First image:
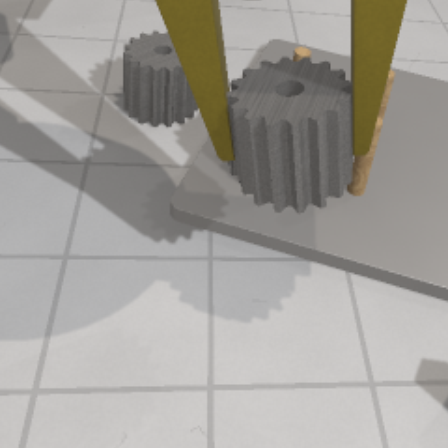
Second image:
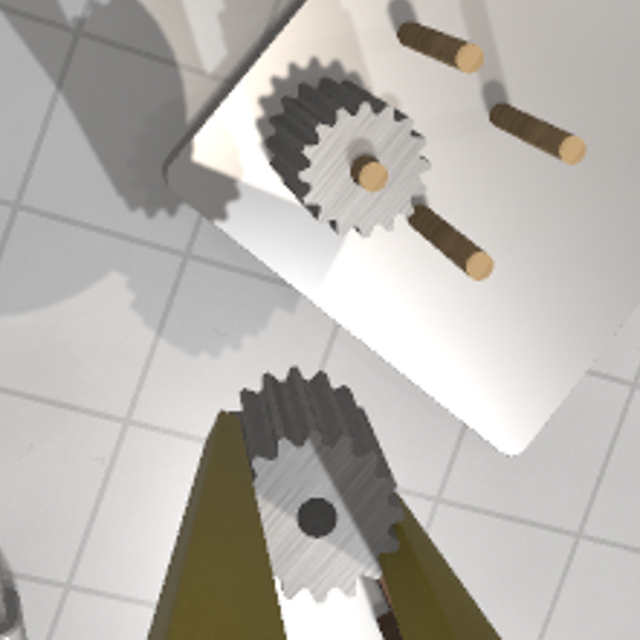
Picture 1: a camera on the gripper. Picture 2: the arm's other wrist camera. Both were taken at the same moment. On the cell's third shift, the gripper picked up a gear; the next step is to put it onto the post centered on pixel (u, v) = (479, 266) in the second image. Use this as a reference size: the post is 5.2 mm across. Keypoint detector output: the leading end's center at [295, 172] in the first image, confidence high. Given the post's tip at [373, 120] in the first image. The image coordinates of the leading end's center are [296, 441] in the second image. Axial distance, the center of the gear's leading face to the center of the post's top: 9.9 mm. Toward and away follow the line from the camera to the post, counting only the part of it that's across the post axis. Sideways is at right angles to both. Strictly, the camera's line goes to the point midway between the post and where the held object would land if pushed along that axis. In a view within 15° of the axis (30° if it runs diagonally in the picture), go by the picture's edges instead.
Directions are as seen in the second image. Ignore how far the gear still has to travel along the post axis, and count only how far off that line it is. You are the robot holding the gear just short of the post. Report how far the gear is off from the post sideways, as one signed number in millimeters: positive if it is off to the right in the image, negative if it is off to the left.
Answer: -43.0 mm
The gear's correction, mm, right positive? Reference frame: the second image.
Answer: 43.0 mm
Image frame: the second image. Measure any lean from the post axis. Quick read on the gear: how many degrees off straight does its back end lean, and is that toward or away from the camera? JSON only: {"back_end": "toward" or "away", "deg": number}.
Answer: {"back_end": "toward", "deg": 9.9}
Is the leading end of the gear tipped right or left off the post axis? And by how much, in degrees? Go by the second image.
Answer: Right, 4.6 degrees
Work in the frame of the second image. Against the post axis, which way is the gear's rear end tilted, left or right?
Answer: Left
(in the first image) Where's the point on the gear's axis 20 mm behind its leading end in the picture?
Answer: [290, 95]
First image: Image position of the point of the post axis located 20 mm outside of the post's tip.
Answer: [389, 57]
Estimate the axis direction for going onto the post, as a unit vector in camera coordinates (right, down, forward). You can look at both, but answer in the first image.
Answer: [-0.14, 0.82, 0.55]
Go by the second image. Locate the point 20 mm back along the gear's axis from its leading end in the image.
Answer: [315, 510]
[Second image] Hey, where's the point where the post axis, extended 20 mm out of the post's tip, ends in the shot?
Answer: [541, 316]
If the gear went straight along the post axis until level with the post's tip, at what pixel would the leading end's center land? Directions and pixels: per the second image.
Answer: [279, 409]
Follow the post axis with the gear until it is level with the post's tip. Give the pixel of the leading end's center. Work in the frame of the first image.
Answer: [289, 206]
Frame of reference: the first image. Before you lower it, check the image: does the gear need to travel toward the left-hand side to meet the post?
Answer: No
